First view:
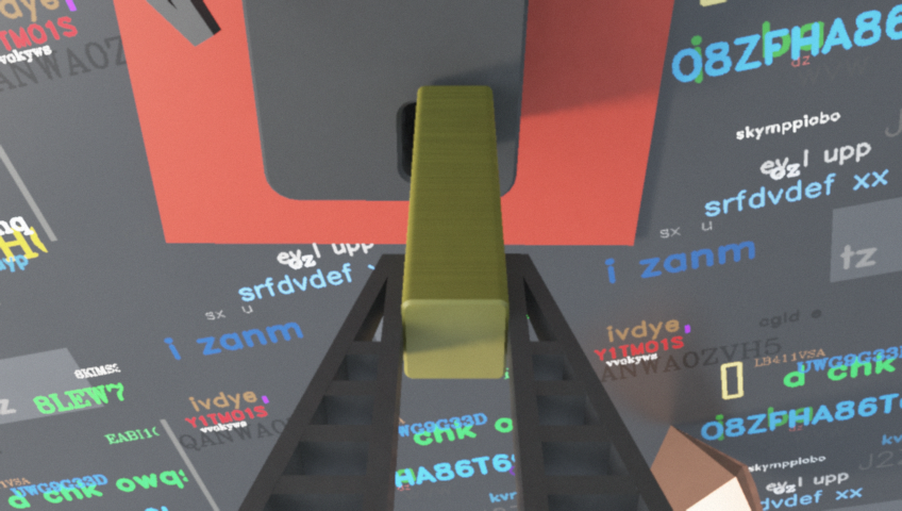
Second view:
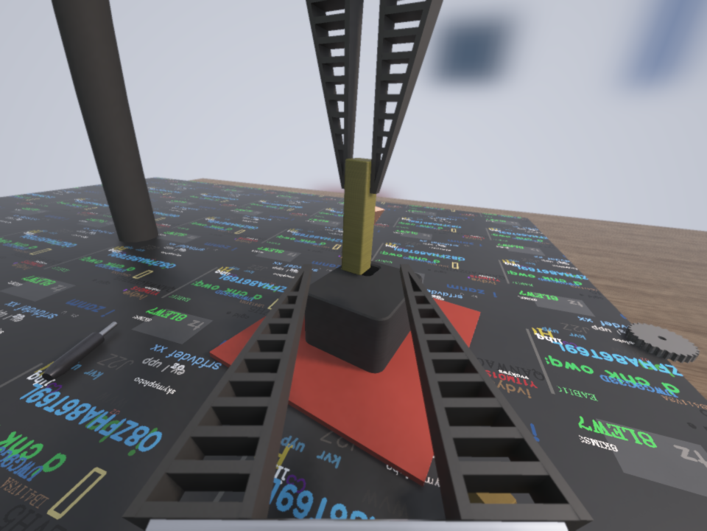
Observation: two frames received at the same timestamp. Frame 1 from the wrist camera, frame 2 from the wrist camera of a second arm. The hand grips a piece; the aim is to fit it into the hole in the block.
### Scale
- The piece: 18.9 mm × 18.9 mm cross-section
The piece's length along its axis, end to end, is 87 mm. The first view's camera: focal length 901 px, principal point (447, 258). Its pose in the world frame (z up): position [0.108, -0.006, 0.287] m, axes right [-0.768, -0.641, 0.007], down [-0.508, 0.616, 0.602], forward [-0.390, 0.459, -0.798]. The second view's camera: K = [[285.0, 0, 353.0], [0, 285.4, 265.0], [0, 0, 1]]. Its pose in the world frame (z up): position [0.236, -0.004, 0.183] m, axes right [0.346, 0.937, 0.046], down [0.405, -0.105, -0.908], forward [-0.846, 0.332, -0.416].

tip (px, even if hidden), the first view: (455, 118)
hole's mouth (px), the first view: (444, 143)
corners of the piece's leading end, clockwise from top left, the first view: (420, 86), (490, 86), (488, 148), (421, 148)
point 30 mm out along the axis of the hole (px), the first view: (445, 206)
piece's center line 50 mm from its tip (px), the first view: (455, 227)
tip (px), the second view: (356, 268)
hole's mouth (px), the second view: (363, 268)
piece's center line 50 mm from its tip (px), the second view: (359, 210)
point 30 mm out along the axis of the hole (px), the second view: (365, 235)
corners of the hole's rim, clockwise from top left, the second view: (345, 269), (358, 260), (381, 266), (369, 276)
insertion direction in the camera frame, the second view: [-0.05, 0.91, 0.42]
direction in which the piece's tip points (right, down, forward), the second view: [-0.05, 0.90, 0.43]
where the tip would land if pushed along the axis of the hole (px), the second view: (355, 270)
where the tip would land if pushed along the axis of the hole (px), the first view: (455, 114)

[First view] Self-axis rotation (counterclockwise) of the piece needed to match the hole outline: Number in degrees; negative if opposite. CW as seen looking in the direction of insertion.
-1

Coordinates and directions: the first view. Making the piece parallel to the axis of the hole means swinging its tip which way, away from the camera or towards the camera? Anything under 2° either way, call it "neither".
neither

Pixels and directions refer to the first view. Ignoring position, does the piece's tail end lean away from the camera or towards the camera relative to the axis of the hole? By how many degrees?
towards, 1°

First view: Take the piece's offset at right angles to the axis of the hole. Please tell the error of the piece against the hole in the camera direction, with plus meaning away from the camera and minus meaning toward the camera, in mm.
-8.5 mm

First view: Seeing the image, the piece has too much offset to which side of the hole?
The right

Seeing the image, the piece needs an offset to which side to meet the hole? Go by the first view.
The left

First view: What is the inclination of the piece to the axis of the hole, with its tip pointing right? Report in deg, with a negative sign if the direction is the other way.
1
